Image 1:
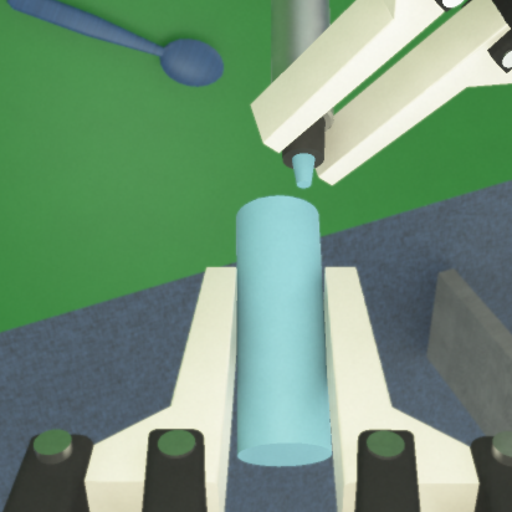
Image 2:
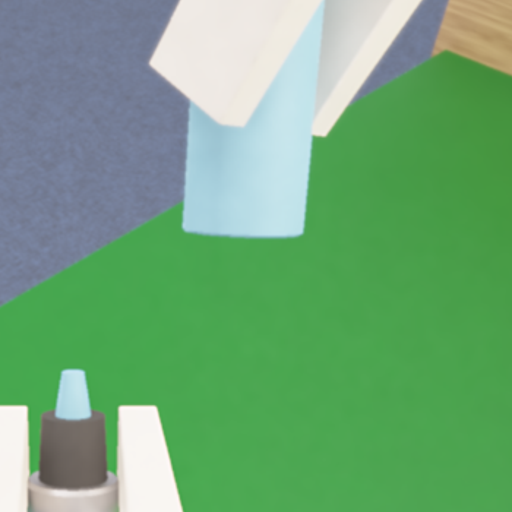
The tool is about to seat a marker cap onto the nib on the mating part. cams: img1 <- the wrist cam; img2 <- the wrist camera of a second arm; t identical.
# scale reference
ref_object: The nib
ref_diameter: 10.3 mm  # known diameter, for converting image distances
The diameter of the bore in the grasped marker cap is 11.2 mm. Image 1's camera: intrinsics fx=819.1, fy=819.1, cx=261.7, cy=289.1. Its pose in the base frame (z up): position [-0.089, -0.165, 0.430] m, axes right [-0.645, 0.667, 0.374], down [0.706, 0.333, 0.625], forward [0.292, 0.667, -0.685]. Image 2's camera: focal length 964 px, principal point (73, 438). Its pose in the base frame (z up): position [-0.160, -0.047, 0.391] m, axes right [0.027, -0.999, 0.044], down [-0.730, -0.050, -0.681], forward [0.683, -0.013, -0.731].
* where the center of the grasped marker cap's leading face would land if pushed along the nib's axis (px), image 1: (276, 123)
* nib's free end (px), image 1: (303, 184)
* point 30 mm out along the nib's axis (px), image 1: (306, 313)
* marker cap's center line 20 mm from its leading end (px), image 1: (280, 317)
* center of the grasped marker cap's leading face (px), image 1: (277, 216)
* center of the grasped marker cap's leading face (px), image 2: (242, 232)
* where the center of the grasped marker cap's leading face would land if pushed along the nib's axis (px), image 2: (235, 386)
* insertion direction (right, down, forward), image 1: [0.00, -0.92, 0.38]
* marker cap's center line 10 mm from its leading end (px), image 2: (248, 150)
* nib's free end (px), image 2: (73, 371)
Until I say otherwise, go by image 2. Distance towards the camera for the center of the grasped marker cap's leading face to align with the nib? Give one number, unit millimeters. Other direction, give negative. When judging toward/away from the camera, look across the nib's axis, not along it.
-9
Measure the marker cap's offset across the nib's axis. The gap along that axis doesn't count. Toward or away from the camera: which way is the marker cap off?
Toward the camera
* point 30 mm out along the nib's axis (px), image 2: (73, 153)
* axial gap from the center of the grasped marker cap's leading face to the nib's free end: 20 mm
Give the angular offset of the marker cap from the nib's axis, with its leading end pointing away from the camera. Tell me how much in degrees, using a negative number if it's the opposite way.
3
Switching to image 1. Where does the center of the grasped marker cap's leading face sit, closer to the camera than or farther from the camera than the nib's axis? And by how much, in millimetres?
23 mm closer
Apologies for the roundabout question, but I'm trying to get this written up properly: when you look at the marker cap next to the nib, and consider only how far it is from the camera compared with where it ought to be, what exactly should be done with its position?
Move it farther from the camera
